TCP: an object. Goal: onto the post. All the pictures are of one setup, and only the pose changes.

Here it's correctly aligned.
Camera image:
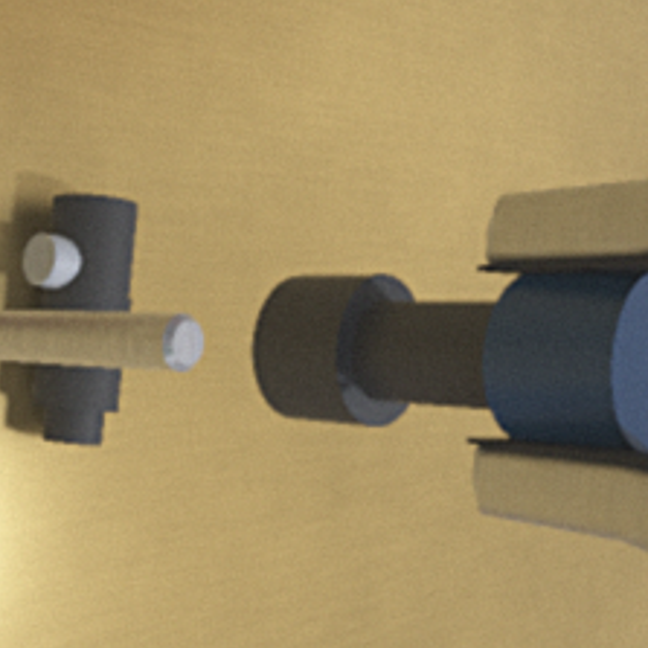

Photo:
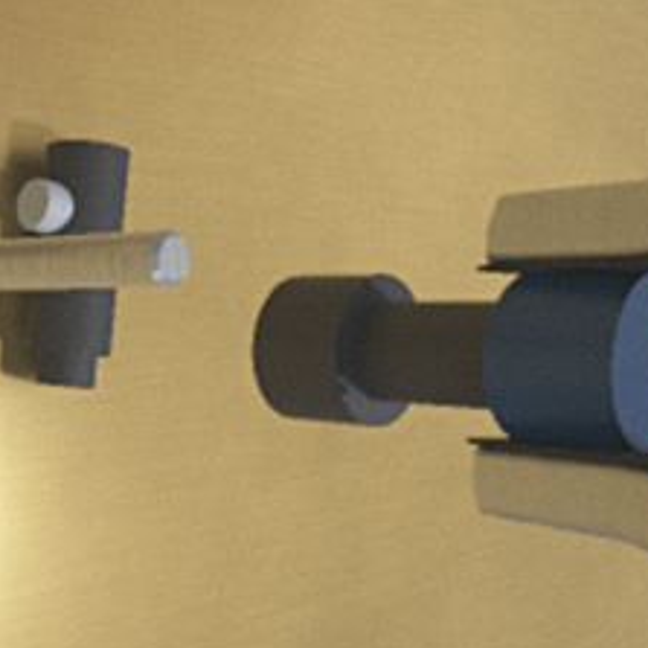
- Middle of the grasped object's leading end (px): [296, 347]
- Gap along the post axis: 24 mm

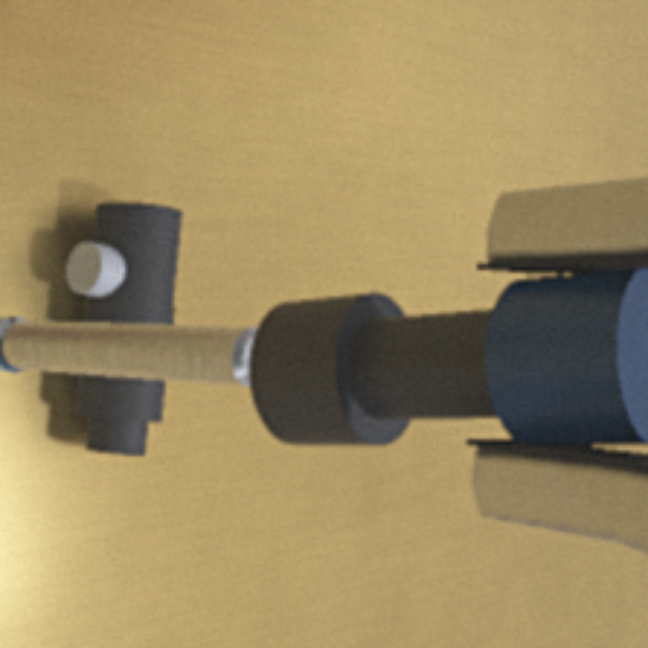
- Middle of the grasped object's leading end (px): [292, 373]
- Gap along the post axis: 12 mm

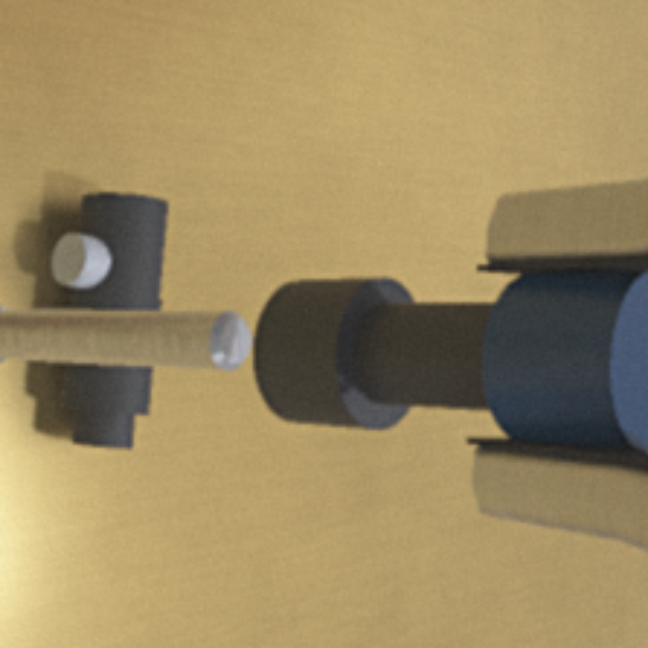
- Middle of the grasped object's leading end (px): [297, 351]
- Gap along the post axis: 12 mm

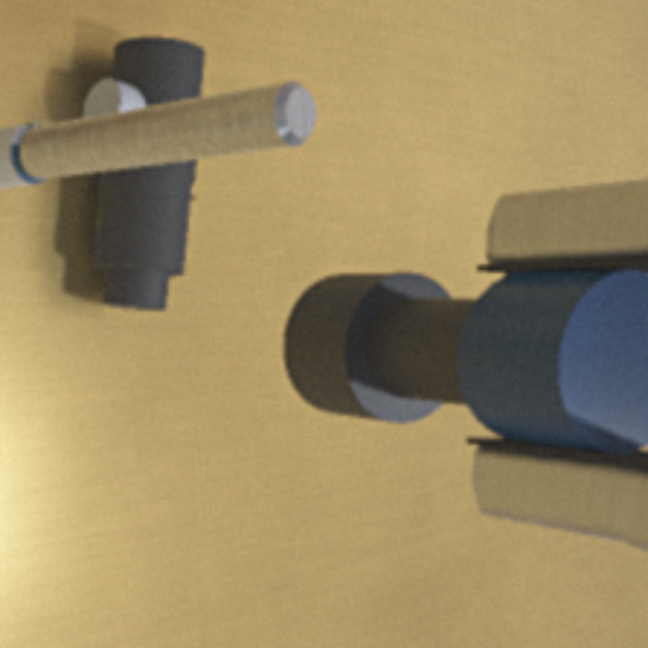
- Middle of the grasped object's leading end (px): [339, 343]
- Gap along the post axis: 3 mm

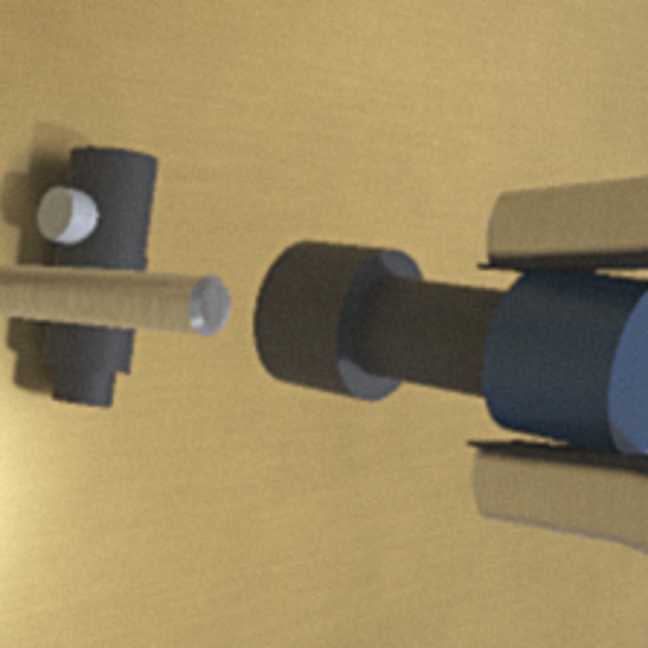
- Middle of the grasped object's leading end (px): [298, 312]
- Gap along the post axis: 12 mm

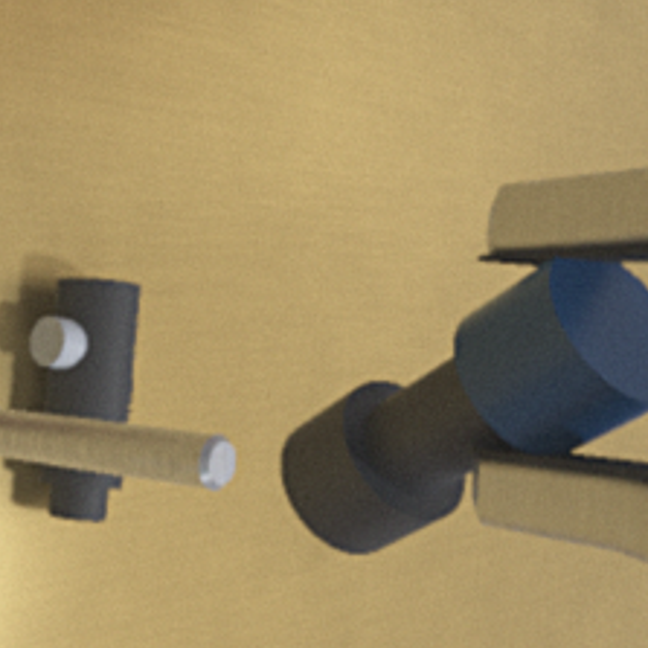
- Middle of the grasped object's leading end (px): [337, 487]
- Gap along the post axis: 24 mm

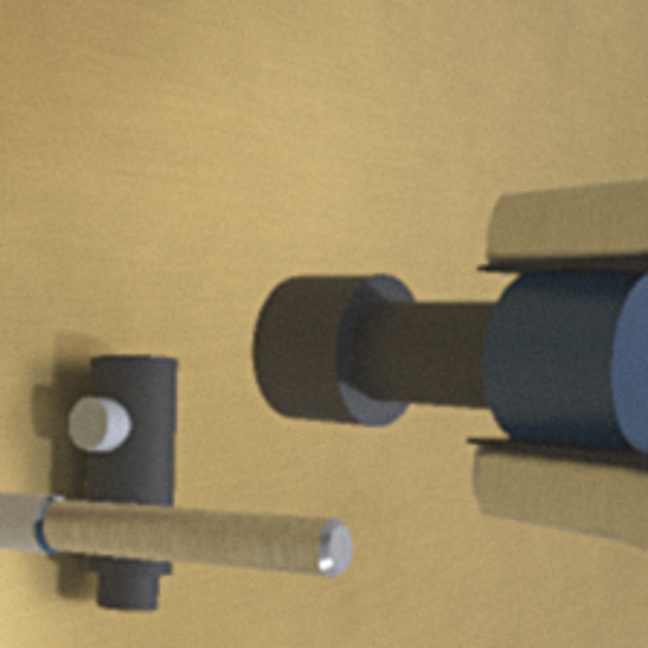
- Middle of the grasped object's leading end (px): [296, 347]
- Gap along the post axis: 2 mm
